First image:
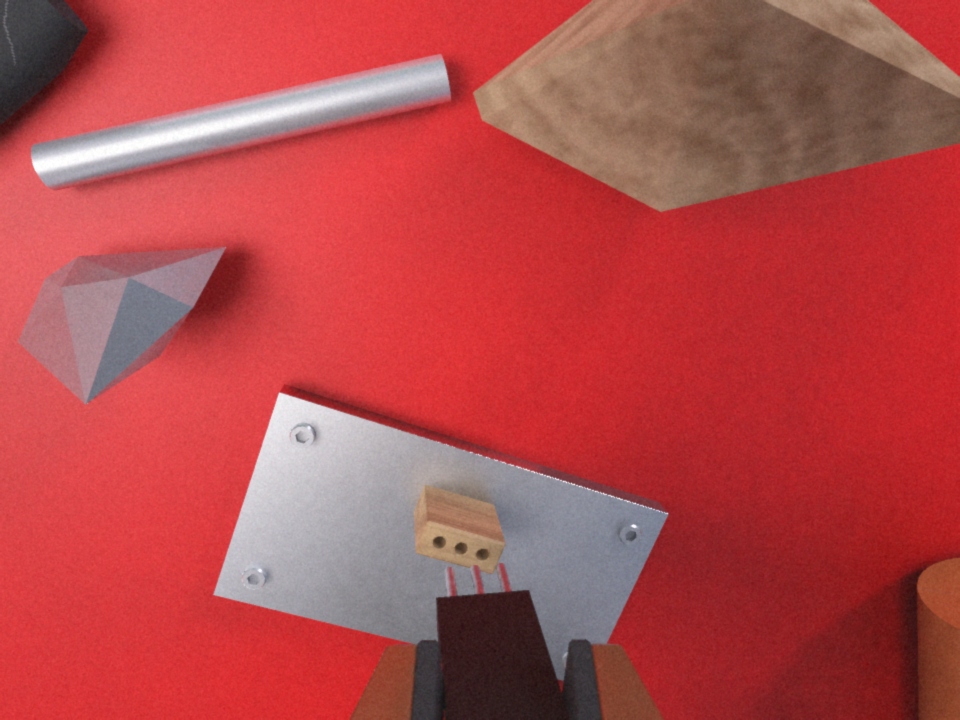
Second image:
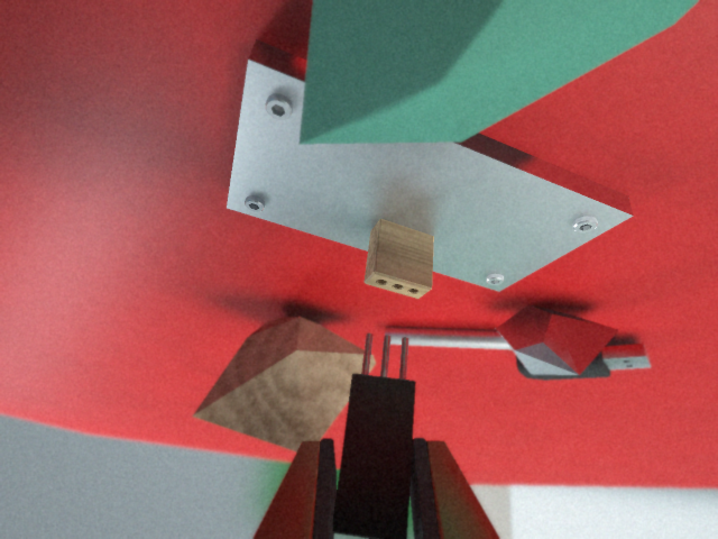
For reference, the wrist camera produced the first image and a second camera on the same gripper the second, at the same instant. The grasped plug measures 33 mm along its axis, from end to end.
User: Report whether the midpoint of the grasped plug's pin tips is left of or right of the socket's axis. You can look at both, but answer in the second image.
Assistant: Left

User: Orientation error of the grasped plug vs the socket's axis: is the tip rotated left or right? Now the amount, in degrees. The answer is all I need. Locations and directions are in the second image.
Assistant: 0 deg

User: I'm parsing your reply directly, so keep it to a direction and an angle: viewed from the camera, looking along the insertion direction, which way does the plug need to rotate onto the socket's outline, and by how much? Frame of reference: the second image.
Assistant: clockwise 22°

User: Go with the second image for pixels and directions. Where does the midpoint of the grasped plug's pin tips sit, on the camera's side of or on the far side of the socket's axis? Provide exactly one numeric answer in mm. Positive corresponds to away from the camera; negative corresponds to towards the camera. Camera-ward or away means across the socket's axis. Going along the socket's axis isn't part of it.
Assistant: +3

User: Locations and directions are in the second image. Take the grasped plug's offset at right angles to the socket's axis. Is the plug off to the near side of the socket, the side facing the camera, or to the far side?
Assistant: far
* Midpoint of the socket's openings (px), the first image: (461, 549)
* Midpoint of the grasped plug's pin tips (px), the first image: (475, 569)
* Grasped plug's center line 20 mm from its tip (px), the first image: (496, 674)
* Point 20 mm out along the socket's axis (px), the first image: (476, 636)
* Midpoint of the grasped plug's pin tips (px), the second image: (387, 336)
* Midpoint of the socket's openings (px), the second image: (397, 287)
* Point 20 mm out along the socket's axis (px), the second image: (389, 387)
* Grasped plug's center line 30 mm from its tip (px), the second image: (370, 515)
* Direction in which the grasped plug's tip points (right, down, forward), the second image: [0.12, -0.86, 0.49]
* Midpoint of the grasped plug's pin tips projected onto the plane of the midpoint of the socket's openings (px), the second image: (391, 292)
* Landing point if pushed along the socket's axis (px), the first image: (468, 533)
